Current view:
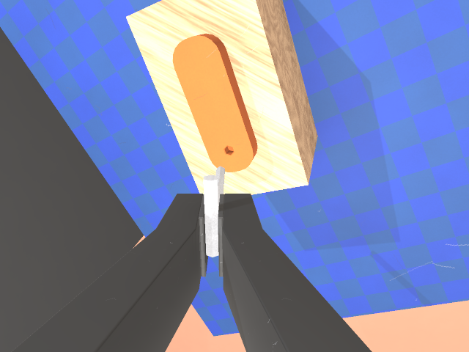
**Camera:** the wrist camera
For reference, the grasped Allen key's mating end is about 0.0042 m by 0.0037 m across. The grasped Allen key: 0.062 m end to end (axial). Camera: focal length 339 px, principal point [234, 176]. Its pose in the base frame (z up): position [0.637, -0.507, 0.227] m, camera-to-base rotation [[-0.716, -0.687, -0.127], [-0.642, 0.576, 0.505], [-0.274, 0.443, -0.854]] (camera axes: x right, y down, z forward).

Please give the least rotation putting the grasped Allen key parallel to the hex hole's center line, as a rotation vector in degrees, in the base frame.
[-15, 8, 0]

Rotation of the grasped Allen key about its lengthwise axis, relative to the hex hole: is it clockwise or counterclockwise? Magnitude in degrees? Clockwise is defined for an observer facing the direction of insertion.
Can't tell exactly from this view: somewhere between 22° clockwise and 7° counterclockwise. I'd look again from closer, or from another side.

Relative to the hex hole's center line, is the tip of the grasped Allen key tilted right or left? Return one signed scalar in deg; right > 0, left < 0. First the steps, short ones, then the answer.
Tip at [220, 170]
50 mm back along its center line: [214, 228]
If it were straight, that would be at [172, 237]
The difference has a component of 40.9 px right
At about 3.0 px/mm, that's 40.9 / 3.0 = 13.6 mm
Its tail end leans asin(13.6 / 50) = 16° that way, so its tip points left
Final answer: -16

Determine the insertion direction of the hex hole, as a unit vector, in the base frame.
[0.00, 0.00, -1.00]

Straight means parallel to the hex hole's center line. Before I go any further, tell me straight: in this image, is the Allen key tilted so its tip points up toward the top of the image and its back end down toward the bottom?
No

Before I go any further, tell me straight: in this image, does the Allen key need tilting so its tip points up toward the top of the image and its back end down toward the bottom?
Yes

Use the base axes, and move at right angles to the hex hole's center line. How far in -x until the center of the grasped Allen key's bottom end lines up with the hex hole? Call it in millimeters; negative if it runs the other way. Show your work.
Move right ≈ -1.0 mm, along [-0.74, -0.67, 0.00]
Move down in the image ≈ -2.7 mm, along [-0.67, 0.74, 0.00]
x: -1.0 × -0.74 + -2.7 × -0.67 = 2.5 mm
Final answer: -2.5

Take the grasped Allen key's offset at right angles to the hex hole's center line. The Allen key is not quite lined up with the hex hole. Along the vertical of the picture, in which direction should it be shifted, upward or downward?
Upward

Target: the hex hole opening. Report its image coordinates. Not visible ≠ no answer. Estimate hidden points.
[228, 150]

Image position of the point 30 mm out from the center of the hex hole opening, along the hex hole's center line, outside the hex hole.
[207, 178]

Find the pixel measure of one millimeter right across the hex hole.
2.0

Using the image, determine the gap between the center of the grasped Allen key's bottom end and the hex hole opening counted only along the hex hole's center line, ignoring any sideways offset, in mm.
16.2 mm

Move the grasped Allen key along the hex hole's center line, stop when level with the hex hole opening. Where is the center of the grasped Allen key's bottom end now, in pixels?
[230, 156]
